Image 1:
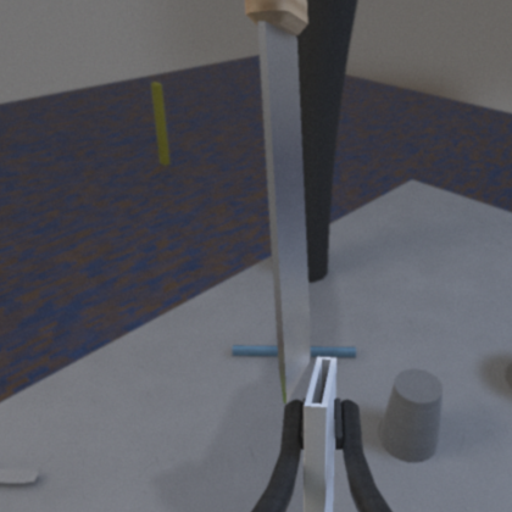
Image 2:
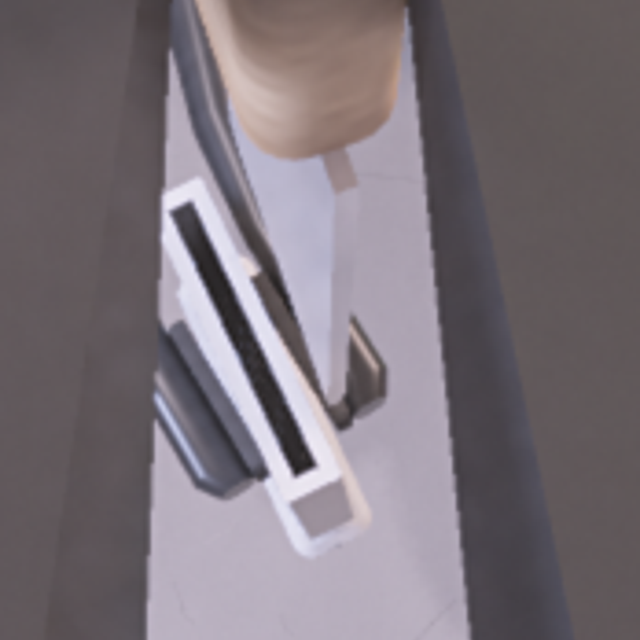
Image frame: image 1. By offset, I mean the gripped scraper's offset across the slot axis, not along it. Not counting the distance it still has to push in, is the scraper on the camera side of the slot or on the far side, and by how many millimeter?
On the camera side, 2 mm.
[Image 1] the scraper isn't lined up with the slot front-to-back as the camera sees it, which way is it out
forward, toward the camera
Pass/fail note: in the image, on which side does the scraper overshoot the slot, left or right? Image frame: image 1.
Left
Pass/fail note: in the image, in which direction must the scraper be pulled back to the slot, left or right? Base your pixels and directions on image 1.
Right
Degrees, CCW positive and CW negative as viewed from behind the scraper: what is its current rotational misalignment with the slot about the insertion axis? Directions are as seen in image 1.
-6.3°
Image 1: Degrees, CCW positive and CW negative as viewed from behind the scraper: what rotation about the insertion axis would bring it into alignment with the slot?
6.3°
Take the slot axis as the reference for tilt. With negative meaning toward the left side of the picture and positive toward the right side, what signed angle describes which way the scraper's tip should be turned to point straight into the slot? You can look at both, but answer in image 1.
-3.2°
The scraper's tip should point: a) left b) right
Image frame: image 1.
a
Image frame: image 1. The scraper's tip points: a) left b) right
b
